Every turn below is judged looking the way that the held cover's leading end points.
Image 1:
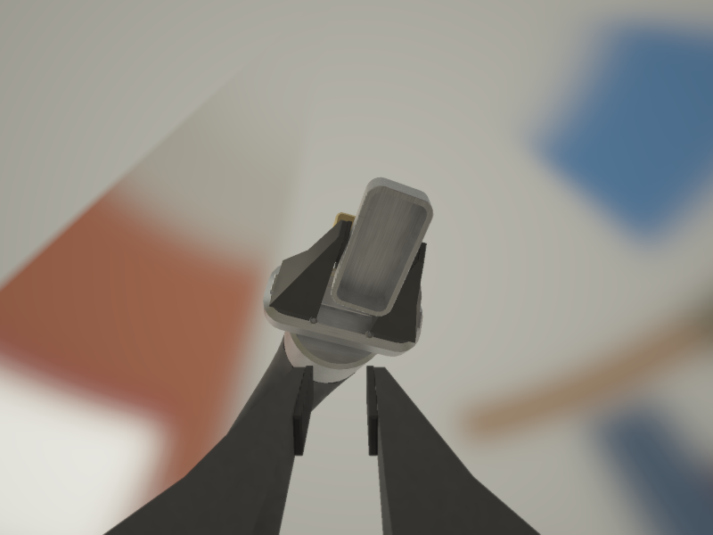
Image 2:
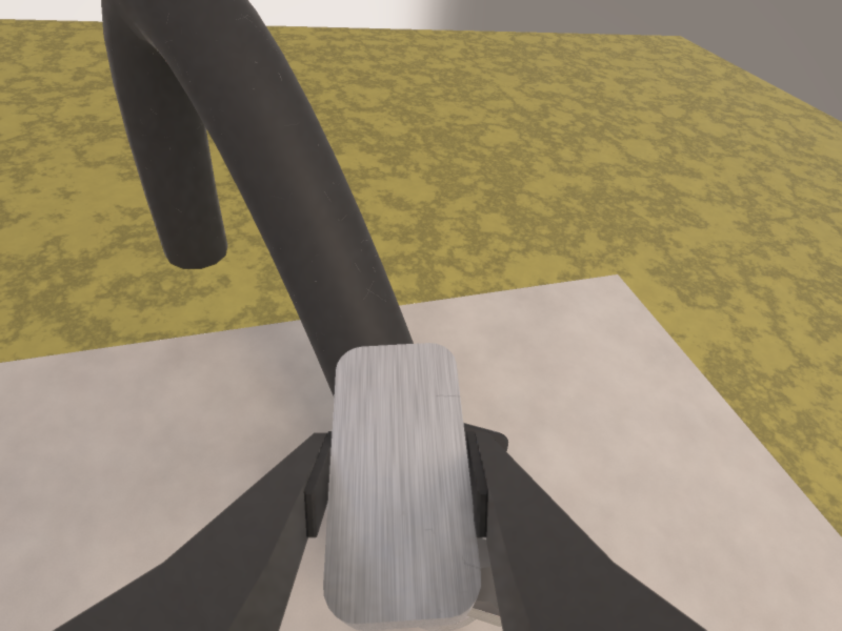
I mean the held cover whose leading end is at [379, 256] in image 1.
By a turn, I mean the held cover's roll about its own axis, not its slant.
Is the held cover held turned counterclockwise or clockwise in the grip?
Counterclockwise
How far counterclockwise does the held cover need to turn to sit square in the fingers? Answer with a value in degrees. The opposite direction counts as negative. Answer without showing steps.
-3
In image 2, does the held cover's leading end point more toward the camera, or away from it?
Away
